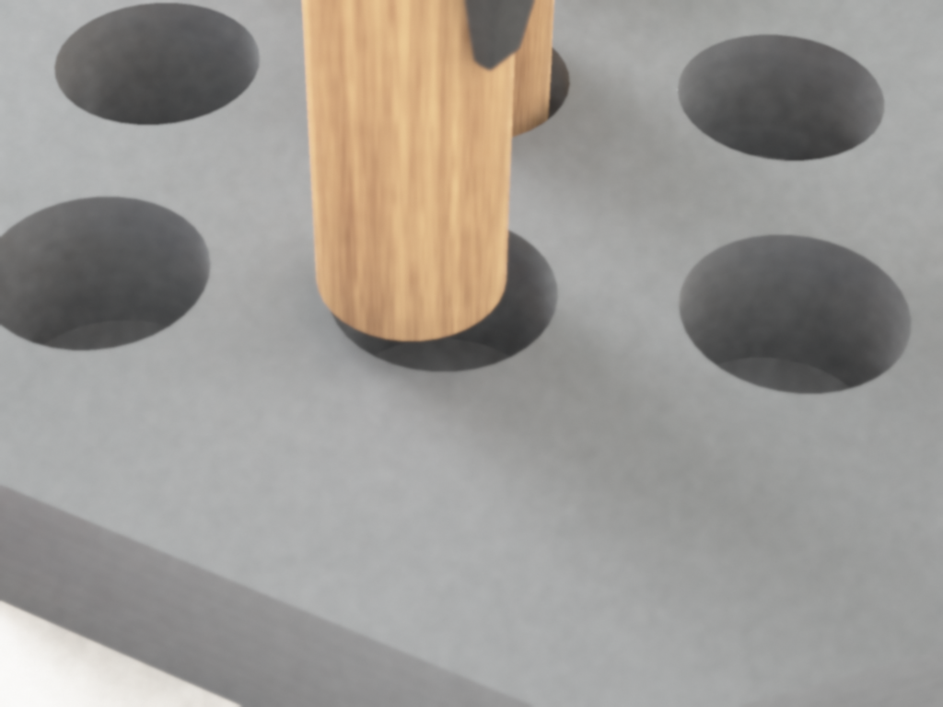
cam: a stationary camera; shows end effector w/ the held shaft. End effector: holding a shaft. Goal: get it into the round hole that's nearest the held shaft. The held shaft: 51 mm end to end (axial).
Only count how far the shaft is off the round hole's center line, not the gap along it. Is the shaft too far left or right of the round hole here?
left
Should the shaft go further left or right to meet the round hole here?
right
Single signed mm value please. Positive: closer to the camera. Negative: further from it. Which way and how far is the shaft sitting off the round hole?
2.6
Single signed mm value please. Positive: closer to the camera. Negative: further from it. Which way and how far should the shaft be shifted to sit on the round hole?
-2.6
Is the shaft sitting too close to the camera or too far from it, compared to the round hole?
Too close
